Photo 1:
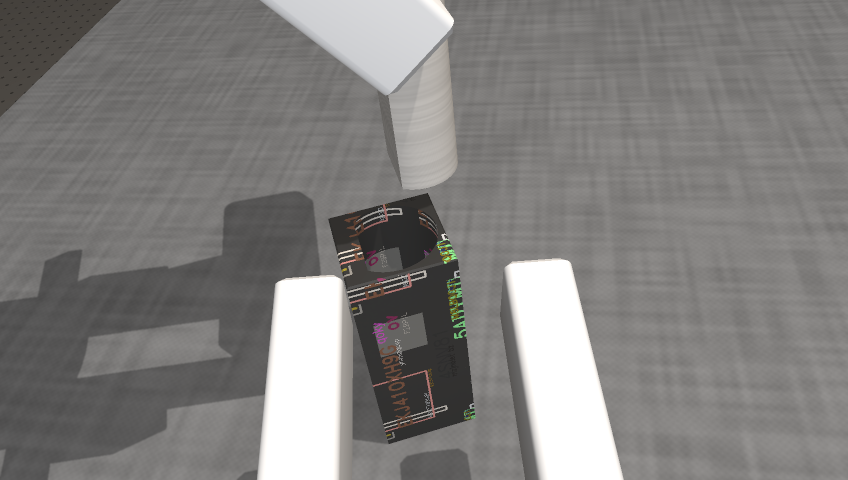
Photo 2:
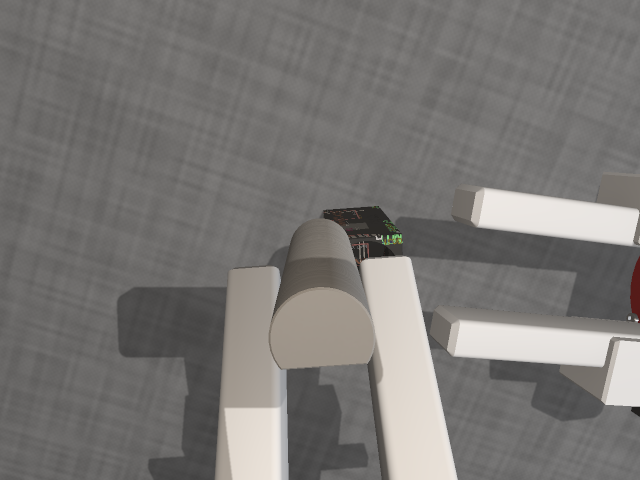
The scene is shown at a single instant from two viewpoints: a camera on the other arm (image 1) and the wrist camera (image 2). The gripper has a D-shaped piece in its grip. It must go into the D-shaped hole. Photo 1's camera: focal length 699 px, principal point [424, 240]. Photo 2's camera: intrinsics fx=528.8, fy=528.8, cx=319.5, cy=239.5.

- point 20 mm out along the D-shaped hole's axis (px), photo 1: [375, 166]
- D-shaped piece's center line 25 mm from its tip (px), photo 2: [320, 267]
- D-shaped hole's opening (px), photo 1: [389, 237]
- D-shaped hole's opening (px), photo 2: [367, 272]
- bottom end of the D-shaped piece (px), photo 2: [320, 247]
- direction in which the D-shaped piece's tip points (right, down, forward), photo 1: [0.10, 0.74, 0.66]
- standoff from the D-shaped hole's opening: 6.2 mm
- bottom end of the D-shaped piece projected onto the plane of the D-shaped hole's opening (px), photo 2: [319, 243]
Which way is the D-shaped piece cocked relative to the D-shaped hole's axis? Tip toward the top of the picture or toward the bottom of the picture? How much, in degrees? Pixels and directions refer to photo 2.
1 degree down
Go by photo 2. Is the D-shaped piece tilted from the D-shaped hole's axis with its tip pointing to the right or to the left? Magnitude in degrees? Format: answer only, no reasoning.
1 degree right
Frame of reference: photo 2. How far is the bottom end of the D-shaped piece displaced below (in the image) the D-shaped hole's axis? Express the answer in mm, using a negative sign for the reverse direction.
-10.2
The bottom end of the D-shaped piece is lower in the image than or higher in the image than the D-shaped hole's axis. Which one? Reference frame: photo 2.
higher
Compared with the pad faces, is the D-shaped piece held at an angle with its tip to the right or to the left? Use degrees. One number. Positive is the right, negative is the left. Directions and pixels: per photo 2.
1
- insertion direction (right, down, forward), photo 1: [0.11, 0.73, 0.67]
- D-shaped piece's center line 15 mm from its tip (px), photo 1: [410, 111]
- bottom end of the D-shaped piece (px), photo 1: [417, 166]
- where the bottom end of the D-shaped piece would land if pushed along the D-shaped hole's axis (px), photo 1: [420, 186]
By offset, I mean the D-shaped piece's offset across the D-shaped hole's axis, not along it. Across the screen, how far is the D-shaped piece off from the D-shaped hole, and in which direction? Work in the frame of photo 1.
9.1 mm to the right
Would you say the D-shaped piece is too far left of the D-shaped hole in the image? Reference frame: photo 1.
No
